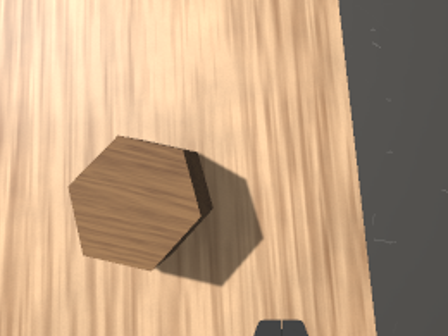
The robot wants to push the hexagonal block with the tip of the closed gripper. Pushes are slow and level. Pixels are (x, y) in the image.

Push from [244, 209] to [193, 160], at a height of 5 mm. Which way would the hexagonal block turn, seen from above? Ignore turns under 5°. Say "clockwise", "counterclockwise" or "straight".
counterclockwise
